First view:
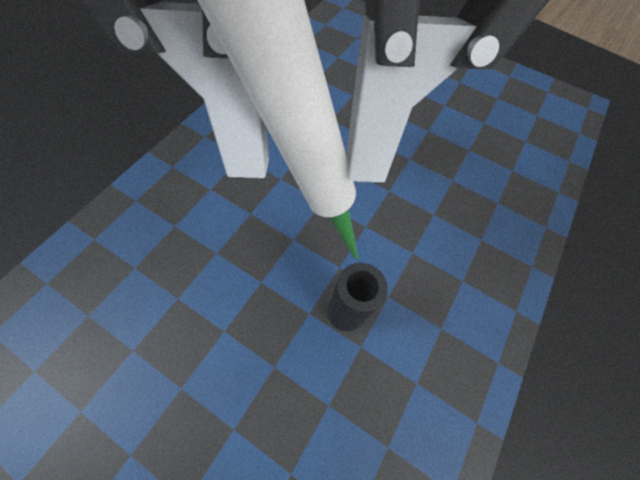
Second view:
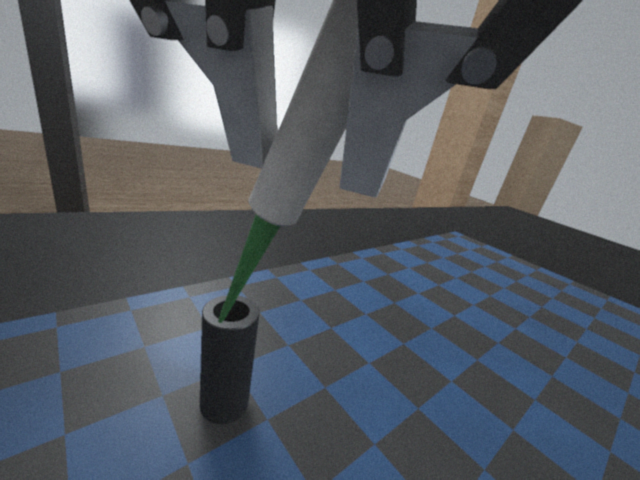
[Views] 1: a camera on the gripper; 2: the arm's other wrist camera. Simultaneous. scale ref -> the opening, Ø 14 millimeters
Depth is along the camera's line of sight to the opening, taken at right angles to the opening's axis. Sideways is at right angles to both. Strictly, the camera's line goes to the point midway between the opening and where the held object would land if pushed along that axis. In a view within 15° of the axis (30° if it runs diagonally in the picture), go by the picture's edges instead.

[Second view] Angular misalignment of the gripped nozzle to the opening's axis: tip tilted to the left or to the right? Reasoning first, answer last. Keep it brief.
Tip at (220, 321)
50 mm back along its center line: (276, 202)
If it were straight, that would be at (228, 179)
The difference has a component of 48.3 px to the right
At about 3.69 px/mm, that's 48.3 / 3.69 = 13.1 mm
Its tail end leans asin(13.1 / 50) = 15° that way, so its tip points to the left
So: left

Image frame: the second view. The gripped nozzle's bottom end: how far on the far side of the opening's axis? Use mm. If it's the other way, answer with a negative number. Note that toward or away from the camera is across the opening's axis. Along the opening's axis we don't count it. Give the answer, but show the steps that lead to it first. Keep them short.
The second view: tip at (220, 321), opening at (231, 310)
The first view: tip at (356, 257), opening at (362, 285)
Let g be the gap along the axis, d the offset away from the second view's camera, and s the offset to the right in the second view
s ≈ -3.8 mm
In the second view it looks -3.8 mm out along the axis: 0.8 g + 0.6 d + 0.01 s = -3.8
In the first view it looks -8.4 mm across the axis (right is positive): 0.9 d - 0.43 s = -8.4
Solving: g = 3.7 mm, d = -11.1 mm
So: -11.1

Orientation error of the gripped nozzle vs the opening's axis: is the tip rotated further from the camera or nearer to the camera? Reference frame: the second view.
further
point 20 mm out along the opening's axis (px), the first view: (372, 269)
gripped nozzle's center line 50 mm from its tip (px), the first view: (329, 191)
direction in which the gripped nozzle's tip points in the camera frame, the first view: [0.27, 0.41, 0.87]
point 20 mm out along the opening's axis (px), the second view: (235, 265)
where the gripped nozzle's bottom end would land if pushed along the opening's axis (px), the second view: (219, 329)
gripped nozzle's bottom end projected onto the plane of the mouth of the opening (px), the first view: (355, 260)
